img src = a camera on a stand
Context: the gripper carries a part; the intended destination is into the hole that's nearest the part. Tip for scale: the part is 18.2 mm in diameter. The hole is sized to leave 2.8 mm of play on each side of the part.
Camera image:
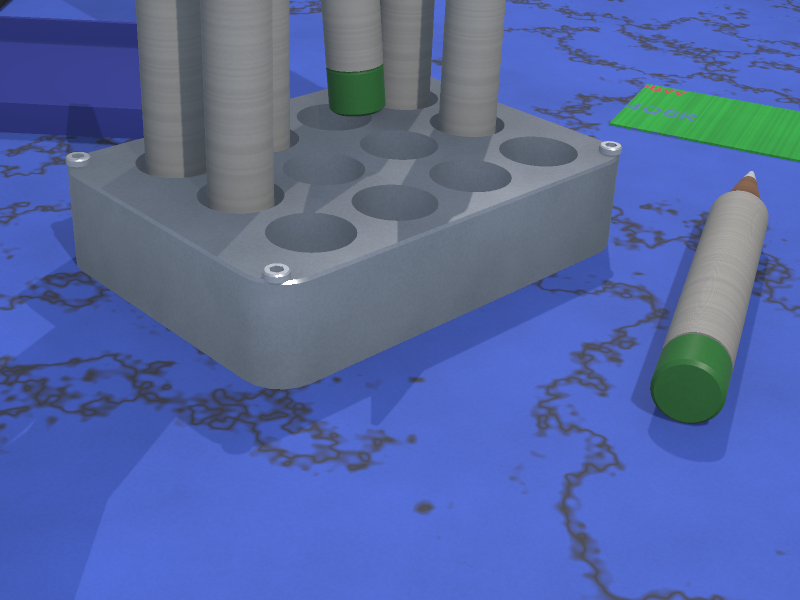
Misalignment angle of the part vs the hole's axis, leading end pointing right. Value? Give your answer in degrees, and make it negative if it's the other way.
5

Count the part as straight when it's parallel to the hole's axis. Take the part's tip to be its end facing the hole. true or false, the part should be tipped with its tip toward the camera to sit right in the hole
false

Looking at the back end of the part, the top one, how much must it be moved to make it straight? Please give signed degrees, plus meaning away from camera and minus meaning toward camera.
-2°

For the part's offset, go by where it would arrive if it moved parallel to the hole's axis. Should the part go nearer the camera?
Yes

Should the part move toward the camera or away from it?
toward

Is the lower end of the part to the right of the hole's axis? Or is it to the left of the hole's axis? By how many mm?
Right, 7.4 mm

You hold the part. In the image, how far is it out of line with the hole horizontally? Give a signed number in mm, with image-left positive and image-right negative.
-7.4 mm
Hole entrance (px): x=334, y=116
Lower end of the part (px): x=357, y=108
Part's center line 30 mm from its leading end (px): x=351, y=15
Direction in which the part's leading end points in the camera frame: [0.05, 0.89, 0.46]
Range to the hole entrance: 40.3 cm

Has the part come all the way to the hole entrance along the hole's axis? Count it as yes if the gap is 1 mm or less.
Yes
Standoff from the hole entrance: 0.9 mm
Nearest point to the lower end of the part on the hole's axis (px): x=334, y=114
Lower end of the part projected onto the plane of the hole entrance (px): x=357, y=111
